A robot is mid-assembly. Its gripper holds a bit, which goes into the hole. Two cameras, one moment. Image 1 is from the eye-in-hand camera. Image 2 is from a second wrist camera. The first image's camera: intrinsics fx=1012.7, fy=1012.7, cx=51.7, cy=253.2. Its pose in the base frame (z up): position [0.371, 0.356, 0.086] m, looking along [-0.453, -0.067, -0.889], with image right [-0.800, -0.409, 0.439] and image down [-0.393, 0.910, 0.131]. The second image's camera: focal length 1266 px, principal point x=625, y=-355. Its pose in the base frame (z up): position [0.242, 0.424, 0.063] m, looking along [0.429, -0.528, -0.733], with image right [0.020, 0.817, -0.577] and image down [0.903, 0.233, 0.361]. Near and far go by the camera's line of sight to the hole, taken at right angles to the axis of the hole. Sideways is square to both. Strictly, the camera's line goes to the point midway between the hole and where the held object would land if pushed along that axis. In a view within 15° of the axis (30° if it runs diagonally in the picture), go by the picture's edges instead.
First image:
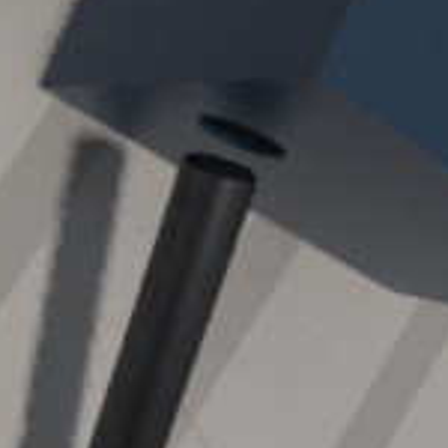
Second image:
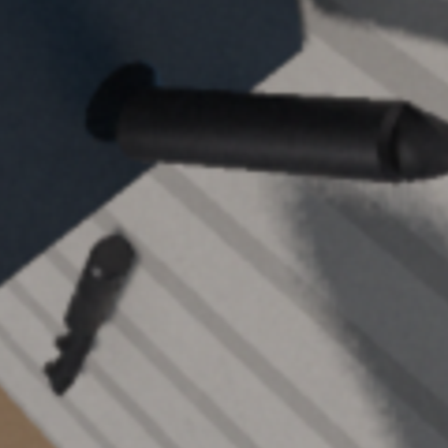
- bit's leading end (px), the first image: x=222, y=162
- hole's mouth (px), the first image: x=240, y=137
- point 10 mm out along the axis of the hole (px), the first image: x=189, y=253
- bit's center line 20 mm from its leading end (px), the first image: x=145, y=390
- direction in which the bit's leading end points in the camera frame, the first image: [0.27, -0.92, -0.27]
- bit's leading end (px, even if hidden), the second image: x=140, y=123
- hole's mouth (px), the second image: x=124, y=102
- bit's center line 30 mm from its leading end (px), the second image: x=418, y=142
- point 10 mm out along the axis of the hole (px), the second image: x=195, y=151
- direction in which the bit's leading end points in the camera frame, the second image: [-0.90, 0.11, 0.43]
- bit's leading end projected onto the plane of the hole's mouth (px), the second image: x=123, y=111
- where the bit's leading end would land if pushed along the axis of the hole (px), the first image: x=235, y=133

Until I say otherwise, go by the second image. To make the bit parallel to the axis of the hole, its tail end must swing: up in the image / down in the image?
down

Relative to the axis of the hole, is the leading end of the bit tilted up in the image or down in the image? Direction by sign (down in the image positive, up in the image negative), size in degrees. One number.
19

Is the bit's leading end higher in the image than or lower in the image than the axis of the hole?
lower

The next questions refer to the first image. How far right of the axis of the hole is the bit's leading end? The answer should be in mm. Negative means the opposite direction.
-0.5

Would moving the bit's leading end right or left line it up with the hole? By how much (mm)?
right, 0.5 mm
